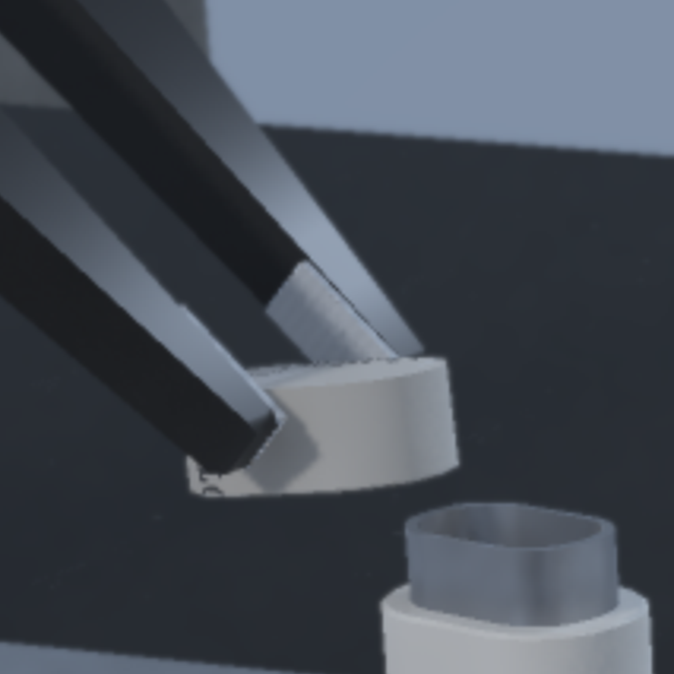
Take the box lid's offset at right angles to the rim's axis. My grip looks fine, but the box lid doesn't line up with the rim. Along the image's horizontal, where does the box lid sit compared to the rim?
To the left of it.
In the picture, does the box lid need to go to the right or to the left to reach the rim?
It needs to go to the right.
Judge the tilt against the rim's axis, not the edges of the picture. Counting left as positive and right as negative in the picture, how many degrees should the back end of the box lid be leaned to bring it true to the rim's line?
-3°
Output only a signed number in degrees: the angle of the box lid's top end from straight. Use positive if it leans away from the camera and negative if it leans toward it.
6
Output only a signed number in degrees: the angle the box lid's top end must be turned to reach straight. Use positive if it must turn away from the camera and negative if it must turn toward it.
-6
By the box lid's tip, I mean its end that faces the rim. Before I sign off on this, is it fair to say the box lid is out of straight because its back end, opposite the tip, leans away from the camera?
Yes
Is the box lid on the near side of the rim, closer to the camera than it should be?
No
